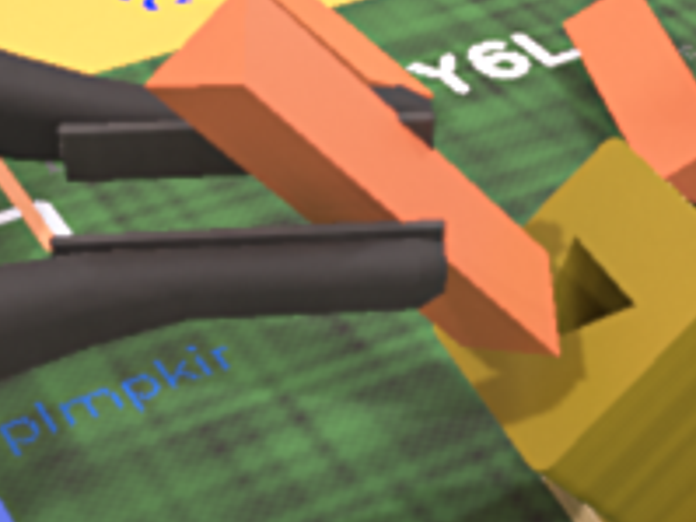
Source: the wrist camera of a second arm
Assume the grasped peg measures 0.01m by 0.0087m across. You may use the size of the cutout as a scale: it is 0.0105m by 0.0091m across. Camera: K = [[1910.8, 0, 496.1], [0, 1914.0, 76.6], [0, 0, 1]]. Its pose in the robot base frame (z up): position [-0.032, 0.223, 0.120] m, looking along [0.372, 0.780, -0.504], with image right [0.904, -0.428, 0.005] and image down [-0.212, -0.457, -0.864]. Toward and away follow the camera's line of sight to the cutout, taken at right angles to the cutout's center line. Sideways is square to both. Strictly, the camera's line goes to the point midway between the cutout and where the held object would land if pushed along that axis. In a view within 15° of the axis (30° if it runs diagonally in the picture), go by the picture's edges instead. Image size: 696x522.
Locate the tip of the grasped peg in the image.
(522, 318)
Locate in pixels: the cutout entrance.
(578, 296)
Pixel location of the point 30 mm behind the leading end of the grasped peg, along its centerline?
(281, 109)
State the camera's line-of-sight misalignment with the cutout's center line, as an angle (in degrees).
45 degrees
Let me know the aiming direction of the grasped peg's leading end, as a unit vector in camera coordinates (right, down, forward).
[0.56, 0.55, 0.62]
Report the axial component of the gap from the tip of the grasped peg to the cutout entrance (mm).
5.0 mm
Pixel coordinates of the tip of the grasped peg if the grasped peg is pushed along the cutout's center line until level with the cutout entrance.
(558, 346)
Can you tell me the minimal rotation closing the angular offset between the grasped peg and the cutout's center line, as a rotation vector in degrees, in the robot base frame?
[0, -2, 0]
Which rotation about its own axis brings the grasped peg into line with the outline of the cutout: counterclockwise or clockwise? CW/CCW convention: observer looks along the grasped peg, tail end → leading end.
counterclockwise
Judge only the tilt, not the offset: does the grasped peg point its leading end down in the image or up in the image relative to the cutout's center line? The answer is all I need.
down
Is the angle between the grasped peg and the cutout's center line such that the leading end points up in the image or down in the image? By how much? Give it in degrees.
down, 2 degrees
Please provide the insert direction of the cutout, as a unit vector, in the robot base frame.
[0.65, 0.00, -0.76]
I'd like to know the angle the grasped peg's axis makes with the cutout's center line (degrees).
2 degrees
